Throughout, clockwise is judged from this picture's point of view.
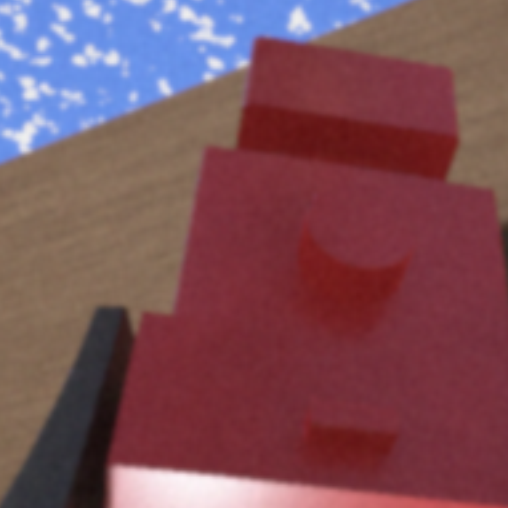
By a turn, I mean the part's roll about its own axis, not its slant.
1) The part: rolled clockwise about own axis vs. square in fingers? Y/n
Yes
